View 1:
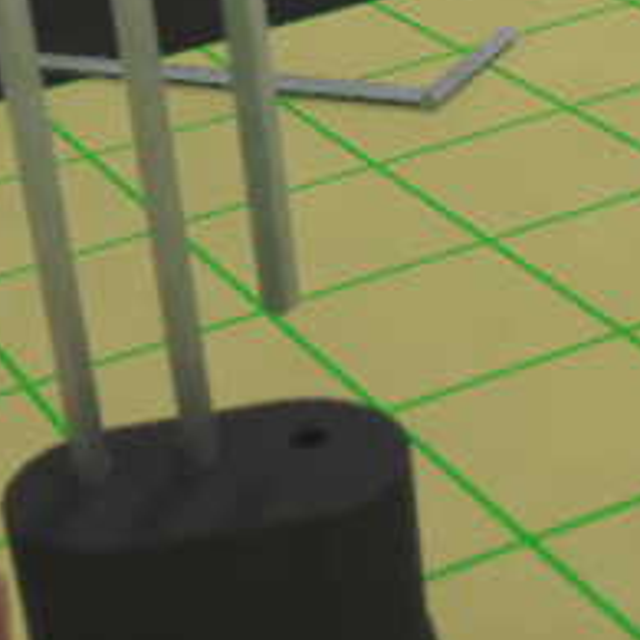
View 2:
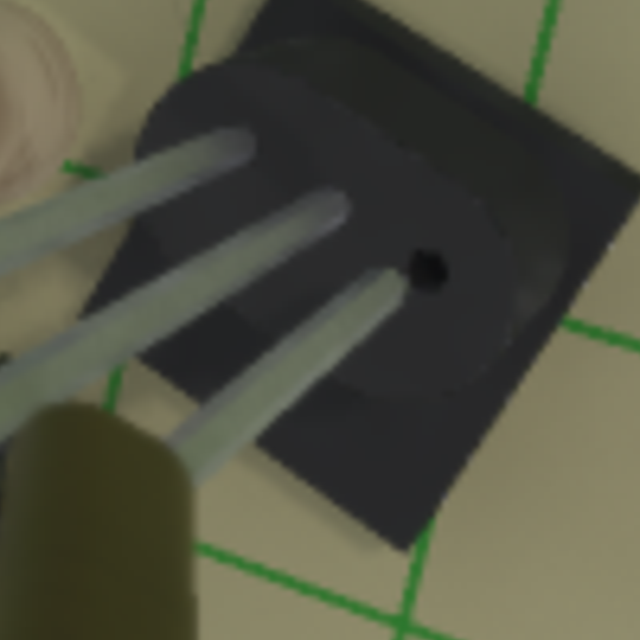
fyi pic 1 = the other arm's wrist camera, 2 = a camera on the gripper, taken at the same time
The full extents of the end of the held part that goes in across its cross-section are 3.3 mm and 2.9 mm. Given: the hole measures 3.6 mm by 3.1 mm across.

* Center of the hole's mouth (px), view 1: (309, 437)
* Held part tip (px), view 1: (280, 306)
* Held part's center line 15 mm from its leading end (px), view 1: (259, 137)
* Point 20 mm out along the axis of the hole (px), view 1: (281, 218)
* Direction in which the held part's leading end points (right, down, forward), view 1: [0.11, 0.85, 0.51]
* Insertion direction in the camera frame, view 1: [0.12, 0.87, 0.47]
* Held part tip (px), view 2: (385, 286)
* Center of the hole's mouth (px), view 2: (426, 271)
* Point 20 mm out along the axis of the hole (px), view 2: (366, 321)
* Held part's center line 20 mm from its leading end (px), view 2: (310, 350)
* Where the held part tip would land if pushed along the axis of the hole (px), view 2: (420, 258)
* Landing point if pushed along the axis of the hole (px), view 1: (297, 435)

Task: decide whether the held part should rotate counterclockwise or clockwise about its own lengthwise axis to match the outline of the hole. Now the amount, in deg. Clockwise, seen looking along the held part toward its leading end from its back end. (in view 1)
Hard to tell from this view: probably between 43° clockwise and 6° clockwise. I'd look again from closer, or from another side.

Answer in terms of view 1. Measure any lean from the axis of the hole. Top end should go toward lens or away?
away

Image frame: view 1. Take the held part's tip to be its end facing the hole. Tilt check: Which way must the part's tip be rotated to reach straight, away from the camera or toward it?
The tip must be rotated 2° toward the camera.

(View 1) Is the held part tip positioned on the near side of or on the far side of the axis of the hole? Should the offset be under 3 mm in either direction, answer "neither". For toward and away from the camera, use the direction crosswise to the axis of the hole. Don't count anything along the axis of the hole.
neither

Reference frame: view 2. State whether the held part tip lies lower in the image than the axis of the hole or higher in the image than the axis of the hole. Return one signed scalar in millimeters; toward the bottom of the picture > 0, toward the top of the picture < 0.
-1.0
